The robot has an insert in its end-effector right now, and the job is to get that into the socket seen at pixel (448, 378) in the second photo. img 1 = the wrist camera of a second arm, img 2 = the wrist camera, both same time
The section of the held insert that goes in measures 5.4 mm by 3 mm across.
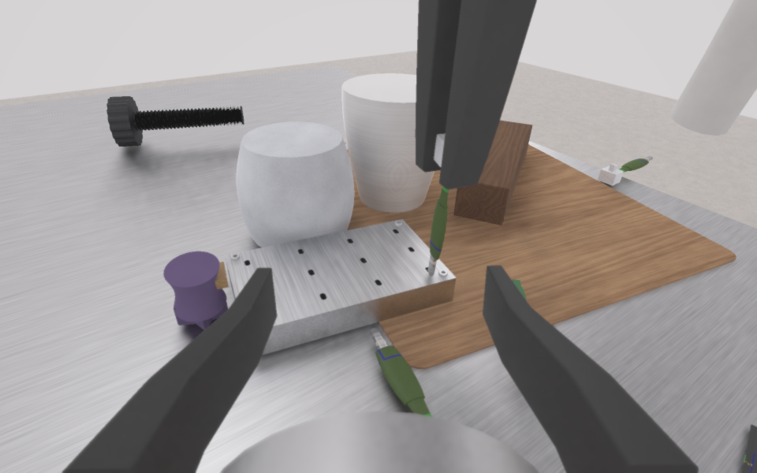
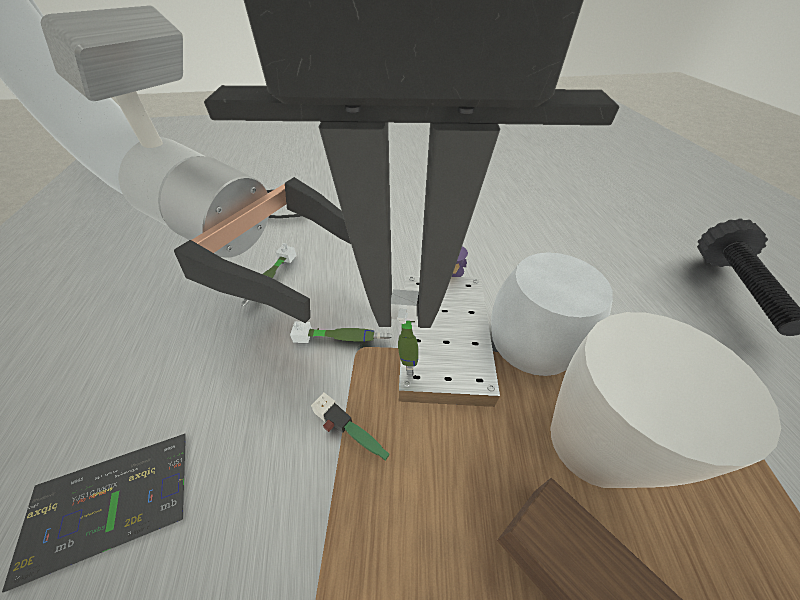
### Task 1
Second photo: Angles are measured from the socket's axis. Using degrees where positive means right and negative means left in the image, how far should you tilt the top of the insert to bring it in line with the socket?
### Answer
4°
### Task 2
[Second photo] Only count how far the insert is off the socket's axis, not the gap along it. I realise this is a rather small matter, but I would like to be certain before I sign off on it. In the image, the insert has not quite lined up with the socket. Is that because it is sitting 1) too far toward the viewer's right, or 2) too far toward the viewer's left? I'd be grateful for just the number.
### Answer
2
